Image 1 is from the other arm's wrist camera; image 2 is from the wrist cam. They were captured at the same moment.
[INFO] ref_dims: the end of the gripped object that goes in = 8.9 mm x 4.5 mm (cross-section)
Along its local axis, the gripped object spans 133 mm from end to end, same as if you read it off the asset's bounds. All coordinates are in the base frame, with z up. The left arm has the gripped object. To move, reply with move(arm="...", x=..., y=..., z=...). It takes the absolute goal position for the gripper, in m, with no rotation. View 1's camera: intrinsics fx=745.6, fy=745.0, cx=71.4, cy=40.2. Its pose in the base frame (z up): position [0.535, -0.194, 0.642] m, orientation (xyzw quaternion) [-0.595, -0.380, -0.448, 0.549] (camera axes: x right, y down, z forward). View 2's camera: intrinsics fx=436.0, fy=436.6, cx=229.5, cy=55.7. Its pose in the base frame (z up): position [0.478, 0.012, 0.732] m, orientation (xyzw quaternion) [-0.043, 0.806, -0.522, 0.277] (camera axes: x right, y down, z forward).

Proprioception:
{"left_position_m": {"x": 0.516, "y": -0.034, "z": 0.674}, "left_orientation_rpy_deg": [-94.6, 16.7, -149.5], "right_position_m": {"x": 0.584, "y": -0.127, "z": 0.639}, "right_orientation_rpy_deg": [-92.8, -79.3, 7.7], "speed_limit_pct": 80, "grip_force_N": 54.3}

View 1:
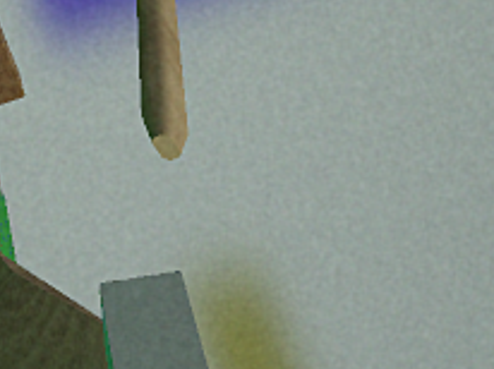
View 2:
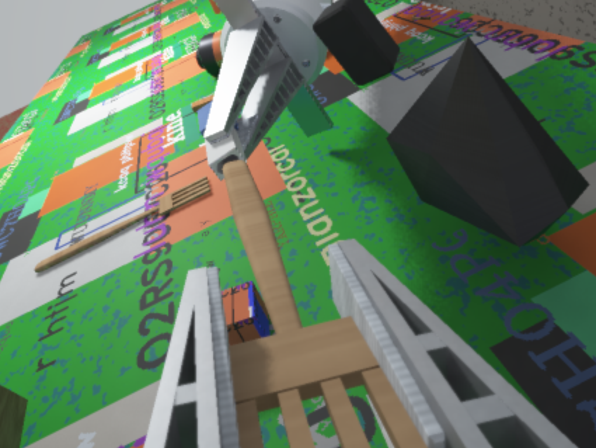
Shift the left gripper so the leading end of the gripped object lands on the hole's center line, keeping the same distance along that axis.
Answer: move(arm="left", x=0.519, y=-0.031, z=0.666)
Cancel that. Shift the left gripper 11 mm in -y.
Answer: move(arm="left", x=0.516, y=-0.045, z=0.674)
